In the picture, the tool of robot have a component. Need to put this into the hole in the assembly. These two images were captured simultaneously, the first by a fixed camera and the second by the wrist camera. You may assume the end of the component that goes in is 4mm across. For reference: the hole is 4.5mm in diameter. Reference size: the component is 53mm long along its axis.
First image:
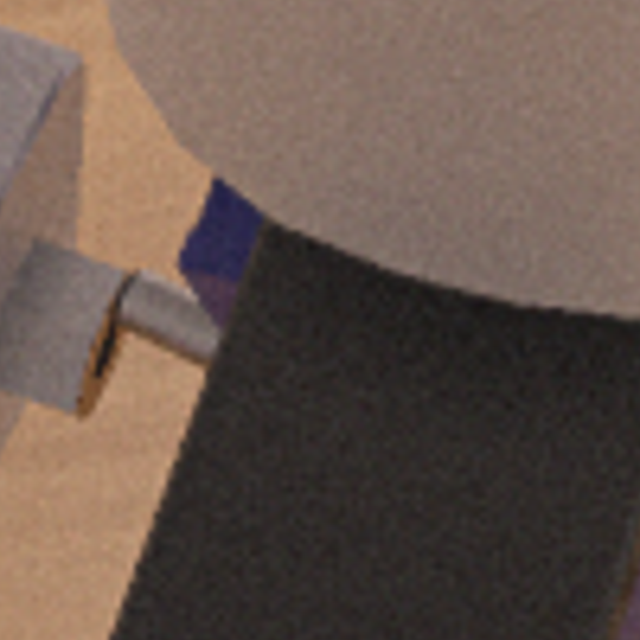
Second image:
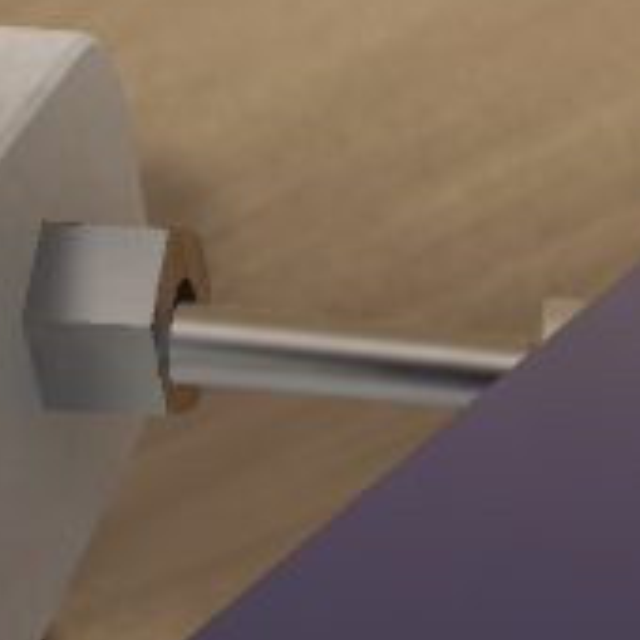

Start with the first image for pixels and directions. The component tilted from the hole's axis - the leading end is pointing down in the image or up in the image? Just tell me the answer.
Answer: Up

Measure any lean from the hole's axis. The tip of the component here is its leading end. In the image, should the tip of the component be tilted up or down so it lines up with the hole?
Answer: down

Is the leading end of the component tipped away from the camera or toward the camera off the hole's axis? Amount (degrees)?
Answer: 0°

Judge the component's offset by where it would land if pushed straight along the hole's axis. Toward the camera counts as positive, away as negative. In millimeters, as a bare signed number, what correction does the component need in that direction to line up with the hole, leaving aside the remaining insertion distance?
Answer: -2.7

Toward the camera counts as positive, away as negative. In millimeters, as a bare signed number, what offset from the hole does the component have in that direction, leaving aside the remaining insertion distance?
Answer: 2.7
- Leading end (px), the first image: (123, 292)
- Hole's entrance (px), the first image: (106, 346)
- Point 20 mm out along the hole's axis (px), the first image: (414, 459)
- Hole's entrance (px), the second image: (184, 321)
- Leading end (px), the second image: (164, 341)
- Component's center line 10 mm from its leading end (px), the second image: (375, 362)
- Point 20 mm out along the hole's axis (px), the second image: (577, 342)
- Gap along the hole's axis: 0.3 mm
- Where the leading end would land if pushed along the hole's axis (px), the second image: (157, 341)
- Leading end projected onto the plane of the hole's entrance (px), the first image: (118, 290)

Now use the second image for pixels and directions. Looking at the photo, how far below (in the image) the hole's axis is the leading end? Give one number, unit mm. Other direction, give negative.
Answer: +1.1

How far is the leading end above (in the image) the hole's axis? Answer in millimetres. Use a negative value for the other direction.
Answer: -1.1

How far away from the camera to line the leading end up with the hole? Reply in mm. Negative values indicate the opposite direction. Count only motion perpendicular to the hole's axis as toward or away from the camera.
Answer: +4.2

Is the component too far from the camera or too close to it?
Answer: Too close to the camera, by 4.2 mm.
